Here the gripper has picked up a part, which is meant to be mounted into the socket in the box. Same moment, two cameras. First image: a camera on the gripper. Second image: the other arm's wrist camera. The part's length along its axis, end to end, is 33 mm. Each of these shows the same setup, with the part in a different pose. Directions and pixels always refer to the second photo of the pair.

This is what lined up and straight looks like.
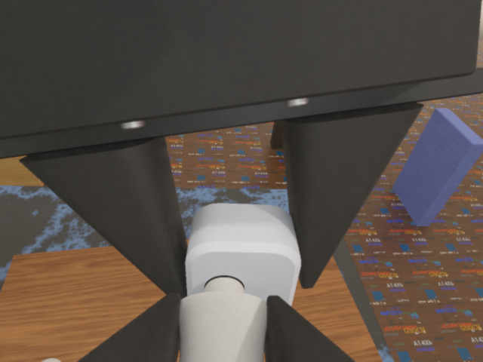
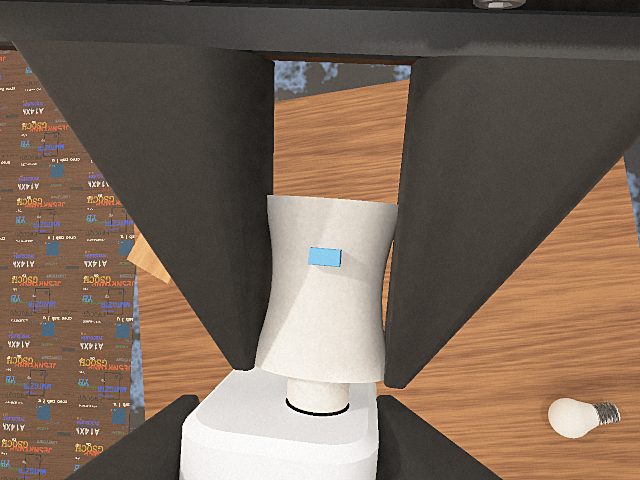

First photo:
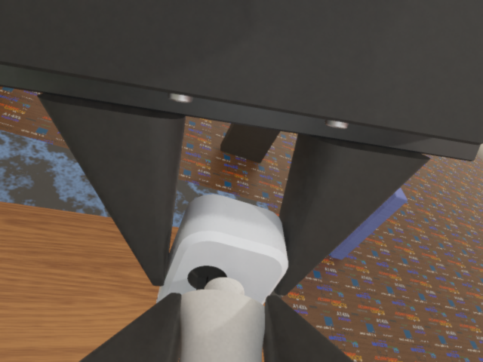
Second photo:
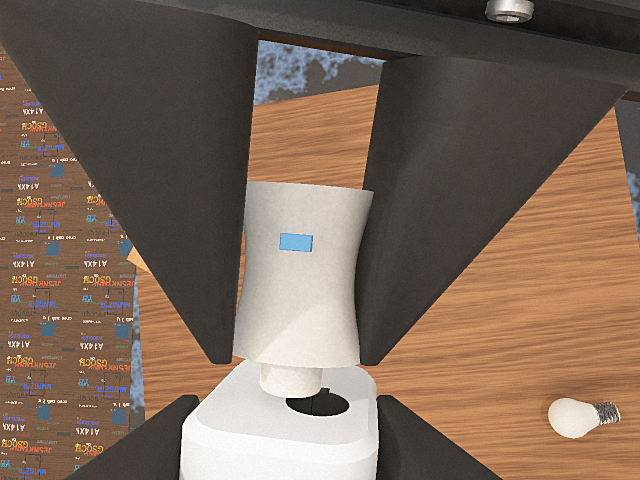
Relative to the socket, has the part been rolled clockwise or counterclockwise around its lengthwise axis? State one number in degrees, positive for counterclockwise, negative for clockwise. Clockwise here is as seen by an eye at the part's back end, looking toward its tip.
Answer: 2
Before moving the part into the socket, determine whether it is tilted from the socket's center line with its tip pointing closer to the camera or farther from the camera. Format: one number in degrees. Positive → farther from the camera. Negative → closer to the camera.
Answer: 0
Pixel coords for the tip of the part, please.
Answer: (290, 386)
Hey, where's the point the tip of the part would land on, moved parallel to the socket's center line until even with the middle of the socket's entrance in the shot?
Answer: (289, 399)

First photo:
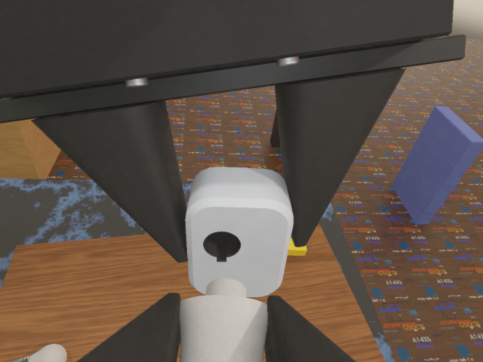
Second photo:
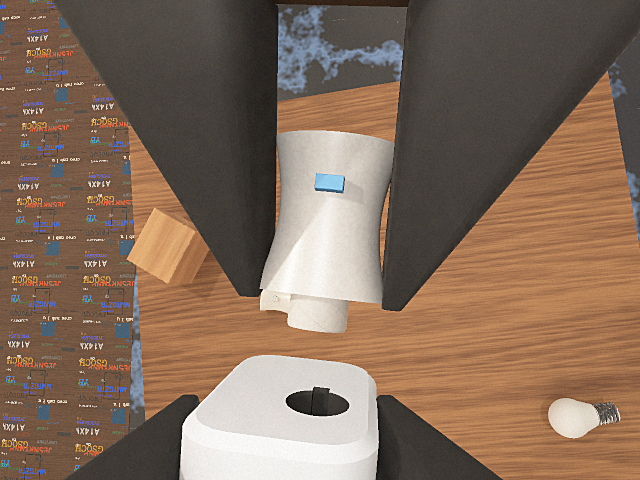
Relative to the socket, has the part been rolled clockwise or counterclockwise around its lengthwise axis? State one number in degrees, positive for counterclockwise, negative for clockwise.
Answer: 0
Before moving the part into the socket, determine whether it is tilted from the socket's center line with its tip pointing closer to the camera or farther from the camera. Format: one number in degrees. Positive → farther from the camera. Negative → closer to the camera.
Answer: -7
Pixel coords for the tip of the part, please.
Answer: (316, 328)
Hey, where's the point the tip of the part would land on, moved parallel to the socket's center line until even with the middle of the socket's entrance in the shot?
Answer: (311, 392)
